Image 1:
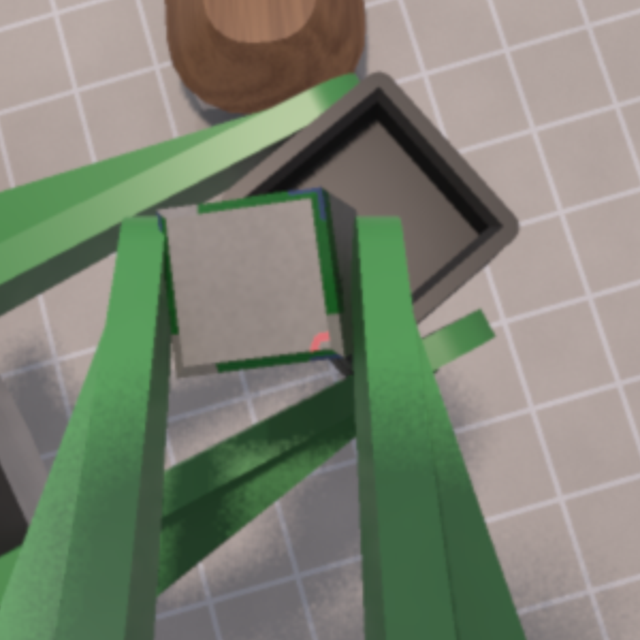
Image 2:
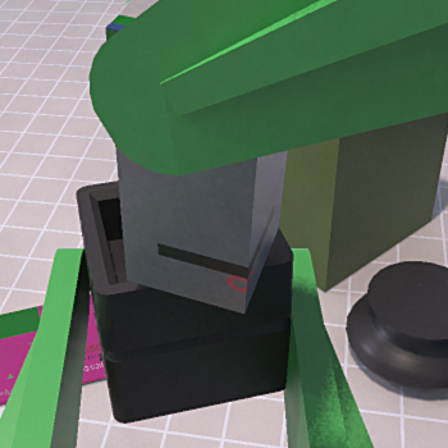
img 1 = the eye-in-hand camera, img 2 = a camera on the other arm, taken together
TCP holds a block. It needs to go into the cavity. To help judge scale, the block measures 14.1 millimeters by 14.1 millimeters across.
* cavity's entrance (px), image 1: (369, 215)
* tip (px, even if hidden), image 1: (301, 283)
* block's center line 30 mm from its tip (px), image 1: (256, 282)
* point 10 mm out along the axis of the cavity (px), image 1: (375, 197)
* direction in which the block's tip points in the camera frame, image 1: [0.15, 0.10, 0.98]
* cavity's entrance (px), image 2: (177, 221)
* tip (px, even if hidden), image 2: (205, 258)
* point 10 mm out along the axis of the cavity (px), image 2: (172, 155)
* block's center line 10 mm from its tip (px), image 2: (206, 197)
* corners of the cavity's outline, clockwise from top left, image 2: (96, 194), (228, 173), (268, 251), (116, 278)
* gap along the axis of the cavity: 1.7 mm
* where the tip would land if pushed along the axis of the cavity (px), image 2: (205, 269)
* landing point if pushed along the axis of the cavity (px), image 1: (301, 285)

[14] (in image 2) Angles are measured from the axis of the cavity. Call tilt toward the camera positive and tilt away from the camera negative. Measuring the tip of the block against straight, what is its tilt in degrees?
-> -10°

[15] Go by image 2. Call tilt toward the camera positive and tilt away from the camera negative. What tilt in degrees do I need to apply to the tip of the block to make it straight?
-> +10°

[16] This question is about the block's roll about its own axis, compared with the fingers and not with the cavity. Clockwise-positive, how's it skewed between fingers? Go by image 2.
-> -8°

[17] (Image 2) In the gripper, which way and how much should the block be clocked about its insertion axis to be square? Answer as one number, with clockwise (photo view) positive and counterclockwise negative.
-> 8°

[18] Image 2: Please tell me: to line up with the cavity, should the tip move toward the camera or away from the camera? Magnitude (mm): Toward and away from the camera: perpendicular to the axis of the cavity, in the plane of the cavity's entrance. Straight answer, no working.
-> away, 10.4 mm

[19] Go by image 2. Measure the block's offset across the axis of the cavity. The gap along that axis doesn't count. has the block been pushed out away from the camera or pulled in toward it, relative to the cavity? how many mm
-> pulled in toward the camera, 10.4 mm

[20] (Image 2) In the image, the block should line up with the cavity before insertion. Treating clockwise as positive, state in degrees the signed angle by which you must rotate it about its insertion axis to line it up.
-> -33°

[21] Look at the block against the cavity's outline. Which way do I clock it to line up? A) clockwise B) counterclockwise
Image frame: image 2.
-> B

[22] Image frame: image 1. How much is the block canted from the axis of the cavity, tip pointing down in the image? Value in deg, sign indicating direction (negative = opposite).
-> -7
